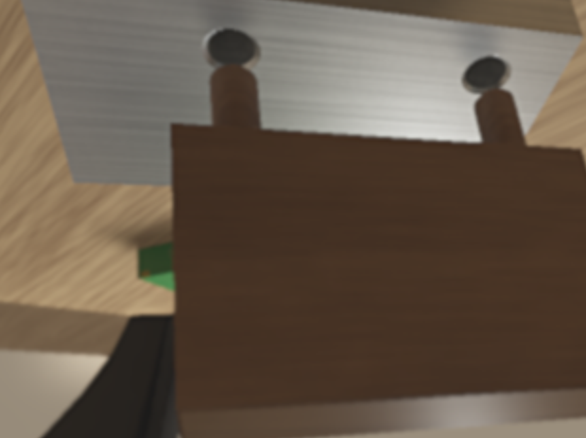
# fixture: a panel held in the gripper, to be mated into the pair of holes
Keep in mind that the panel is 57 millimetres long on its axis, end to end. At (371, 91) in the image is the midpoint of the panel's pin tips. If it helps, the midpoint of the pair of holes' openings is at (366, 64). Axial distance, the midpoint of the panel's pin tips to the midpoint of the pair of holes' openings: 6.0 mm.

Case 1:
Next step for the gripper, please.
It's lined up and straight, so guide it straight in.
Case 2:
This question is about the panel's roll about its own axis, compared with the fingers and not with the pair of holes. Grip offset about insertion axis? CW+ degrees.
+15°
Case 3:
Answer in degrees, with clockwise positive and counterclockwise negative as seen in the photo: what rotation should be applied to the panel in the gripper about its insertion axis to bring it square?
-15°
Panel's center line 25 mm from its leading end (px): (392, 217)
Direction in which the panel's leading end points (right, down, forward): [-0.15, -0.91, 0.38]
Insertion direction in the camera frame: [-0.15, -0.91, 0.38]
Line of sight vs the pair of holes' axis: 44°
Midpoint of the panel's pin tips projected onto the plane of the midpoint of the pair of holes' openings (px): (366, 64)
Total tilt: 0°
